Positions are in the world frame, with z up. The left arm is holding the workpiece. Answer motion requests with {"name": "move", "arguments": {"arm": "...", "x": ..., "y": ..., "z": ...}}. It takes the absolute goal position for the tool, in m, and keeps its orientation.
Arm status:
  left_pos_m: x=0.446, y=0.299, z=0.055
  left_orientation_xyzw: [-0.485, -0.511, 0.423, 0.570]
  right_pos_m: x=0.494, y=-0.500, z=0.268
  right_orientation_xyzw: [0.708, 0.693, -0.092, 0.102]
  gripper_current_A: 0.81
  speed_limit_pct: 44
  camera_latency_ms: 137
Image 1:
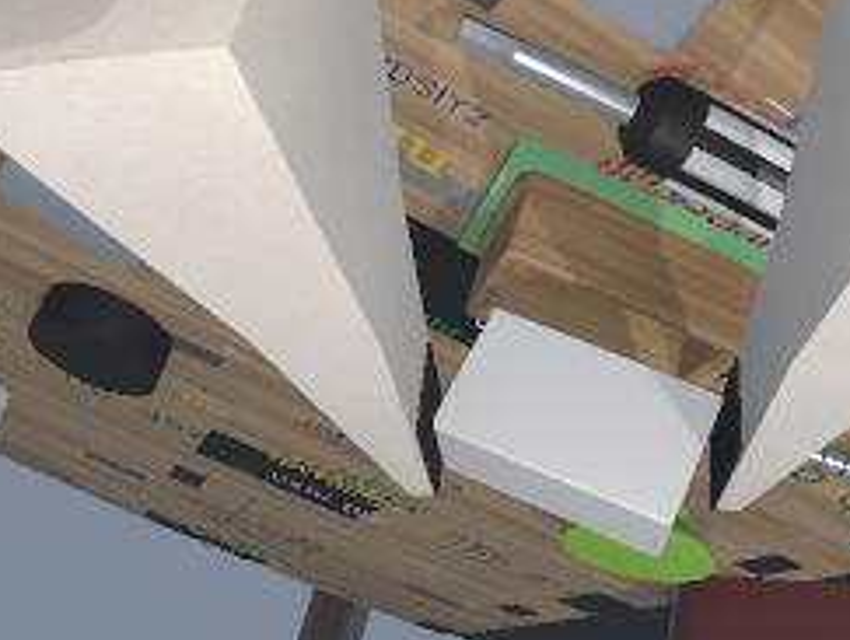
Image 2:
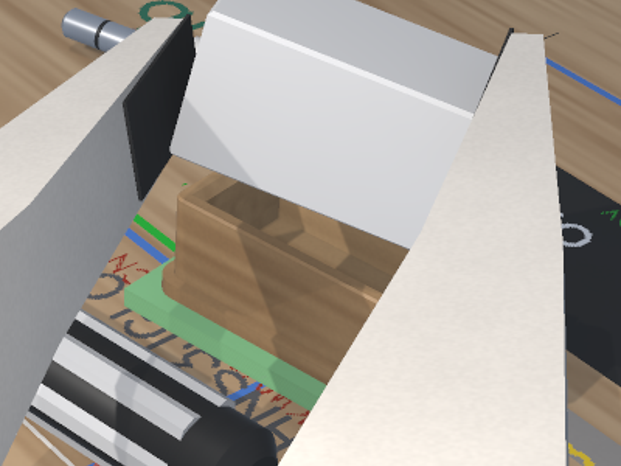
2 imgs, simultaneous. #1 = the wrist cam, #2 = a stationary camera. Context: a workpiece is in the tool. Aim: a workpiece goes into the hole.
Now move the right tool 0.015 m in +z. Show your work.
Now at x=0.494, y=-0.500, z=0.268
Move by x=0.000, y=0.000, z=0.015
x: 0.494 + 0.000 = 0.494
y: -0.500 + 0.000 = -0.500
z: 0.268 + 0.015 = 0.283
Answer: {"name": "move", "arguments": {"arm": "right", "x": 0.494, "y": -0.500, "z": 0.283}}
